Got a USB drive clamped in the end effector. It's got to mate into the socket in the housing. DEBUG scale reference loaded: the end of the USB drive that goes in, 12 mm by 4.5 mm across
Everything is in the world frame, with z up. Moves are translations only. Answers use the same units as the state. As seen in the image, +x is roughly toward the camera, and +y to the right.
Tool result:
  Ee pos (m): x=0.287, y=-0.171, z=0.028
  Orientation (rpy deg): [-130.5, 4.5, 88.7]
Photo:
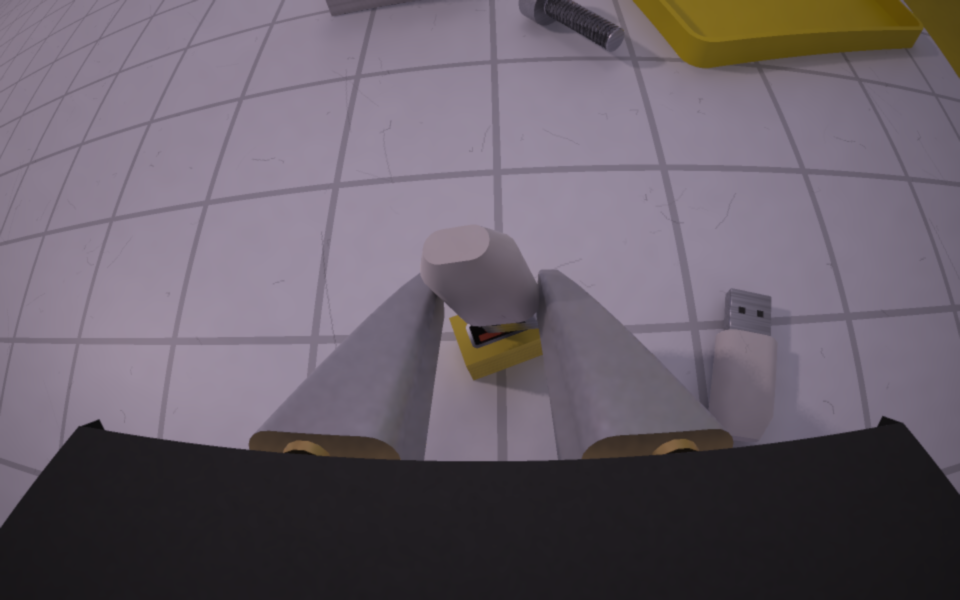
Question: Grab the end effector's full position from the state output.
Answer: x=0.287, y=-0.171, z=0.028

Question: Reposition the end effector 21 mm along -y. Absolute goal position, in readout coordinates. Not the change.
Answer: x=0.287, y=-0.192, z=0.028

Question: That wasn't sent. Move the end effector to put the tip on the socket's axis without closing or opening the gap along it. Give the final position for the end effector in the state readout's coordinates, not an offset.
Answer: x=0.287, y=-0.175, z=0.028

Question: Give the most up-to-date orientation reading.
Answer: [-130.5, 4.5, 88.7]
